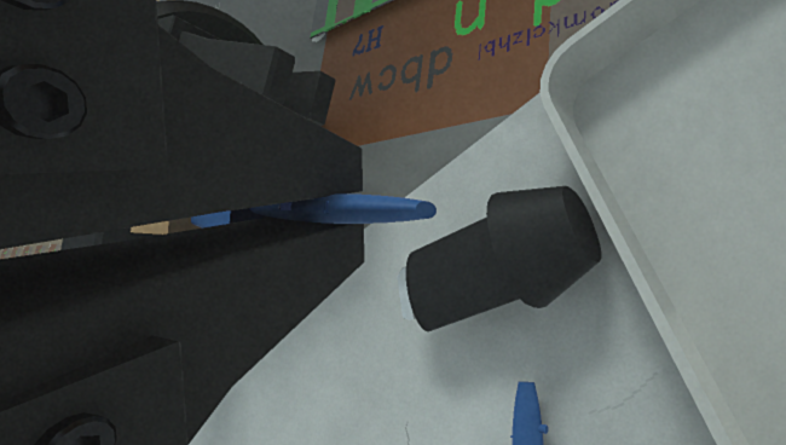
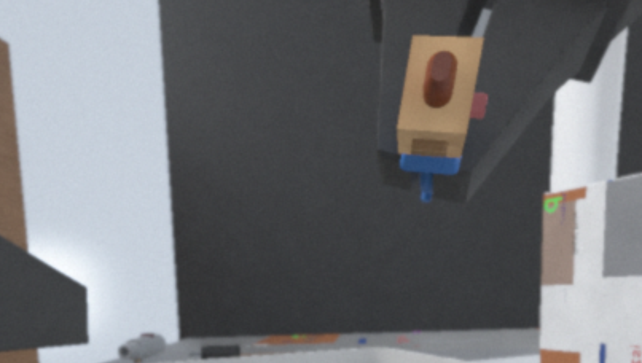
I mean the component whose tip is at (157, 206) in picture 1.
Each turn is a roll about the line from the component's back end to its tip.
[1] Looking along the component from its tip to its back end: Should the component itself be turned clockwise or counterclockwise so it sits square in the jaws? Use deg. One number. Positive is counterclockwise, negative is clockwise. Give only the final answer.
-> -10

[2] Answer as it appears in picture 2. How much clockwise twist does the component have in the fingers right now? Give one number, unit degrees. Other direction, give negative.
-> -10

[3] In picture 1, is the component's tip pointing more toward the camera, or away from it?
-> away

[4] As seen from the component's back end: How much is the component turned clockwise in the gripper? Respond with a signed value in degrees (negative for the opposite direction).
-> +10

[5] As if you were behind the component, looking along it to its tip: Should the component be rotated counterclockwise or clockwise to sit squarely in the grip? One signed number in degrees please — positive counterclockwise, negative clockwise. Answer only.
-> +10
